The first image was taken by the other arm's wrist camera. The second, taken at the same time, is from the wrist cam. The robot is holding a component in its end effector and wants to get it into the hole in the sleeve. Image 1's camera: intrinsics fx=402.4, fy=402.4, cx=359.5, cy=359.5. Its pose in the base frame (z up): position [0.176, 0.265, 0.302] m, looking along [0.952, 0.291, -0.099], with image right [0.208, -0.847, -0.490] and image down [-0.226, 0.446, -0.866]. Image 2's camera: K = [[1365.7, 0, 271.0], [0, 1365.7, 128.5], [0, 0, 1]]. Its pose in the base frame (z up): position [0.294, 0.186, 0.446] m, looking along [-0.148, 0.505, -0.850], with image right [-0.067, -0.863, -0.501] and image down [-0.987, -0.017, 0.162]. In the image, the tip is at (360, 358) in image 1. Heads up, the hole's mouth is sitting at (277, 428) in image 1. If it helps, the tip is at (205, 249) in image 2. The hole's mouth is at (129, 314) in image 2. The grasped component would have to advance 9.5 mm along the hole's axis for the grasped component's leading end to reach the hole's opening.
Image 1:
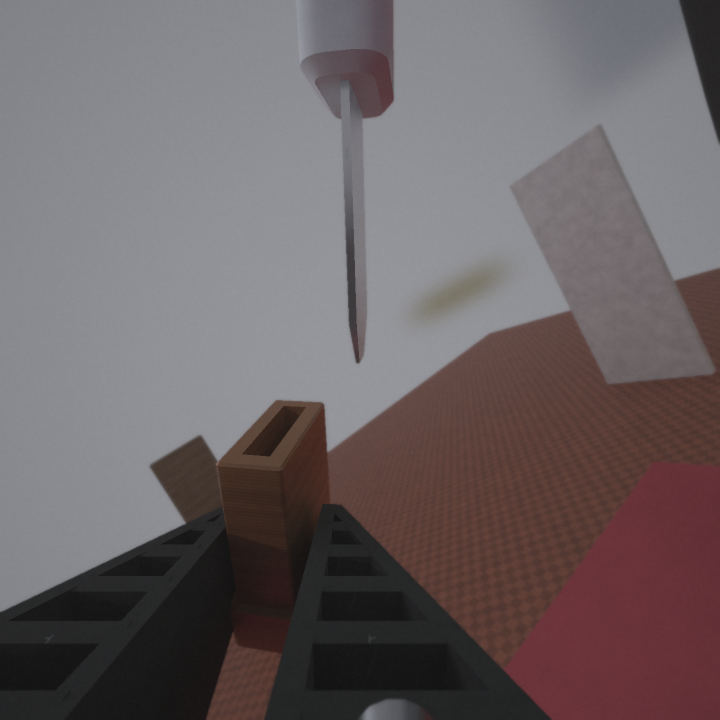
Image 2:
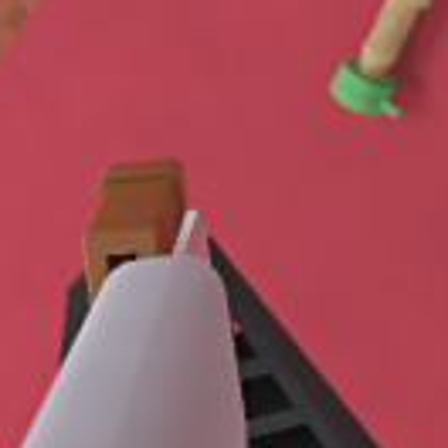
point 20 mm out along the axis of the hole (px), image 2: (112, 369)
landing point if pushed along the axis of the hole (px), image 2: (209, 228)
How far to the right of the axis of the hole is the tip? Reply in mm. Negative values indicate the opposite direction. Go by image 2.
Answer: 8.4
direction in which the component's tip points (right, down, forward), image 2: [0.02, -0.18, 0.98]
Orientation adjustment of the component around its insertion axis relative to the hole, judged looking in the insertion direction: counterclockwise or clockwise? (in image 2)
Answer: clockwise
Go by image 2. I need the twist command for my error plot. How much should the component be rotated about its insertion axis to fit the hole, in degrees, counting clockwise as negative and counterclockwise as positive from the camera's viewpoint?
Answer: -3°
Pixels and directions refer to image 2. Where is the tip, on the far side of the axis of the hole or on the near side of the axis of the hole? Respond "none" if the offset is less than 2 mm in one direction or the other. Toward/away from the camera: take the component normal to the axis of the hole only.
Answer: near side
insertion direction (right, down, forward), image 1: [0.03, 0.95, 0.31]
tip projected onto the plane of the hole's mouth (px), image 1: (361, 404)
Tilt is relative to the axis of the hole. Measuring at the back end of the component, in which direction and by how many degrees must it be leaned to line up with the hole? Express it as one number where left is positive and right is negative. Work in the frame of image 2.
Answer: -2°
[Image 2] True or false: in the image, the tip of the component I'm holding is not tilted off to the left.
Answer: True
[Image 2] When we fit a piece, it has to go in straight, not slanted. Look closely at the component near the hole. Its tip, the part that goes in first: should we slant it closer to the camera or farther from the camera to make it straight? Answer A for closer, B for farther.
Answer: A
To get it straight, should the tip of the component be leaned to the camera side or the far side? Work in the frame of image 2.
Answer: Lean it 3° to the camera side.
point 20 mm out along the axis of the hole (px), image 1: (266, 317)
